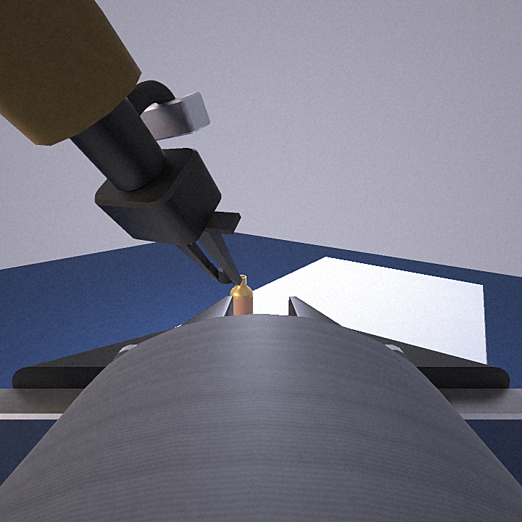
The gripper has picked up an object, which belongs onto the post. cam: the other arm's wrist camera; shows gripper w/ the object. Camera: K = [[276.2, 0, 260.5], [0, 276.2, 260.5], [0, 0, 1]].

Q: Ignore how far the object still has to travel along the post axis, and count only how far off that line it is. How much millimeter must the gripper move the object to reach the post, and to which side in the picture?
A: 18 mm to the right
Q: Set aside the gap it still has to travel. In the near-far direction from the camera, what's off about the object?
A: It's too near the camera.
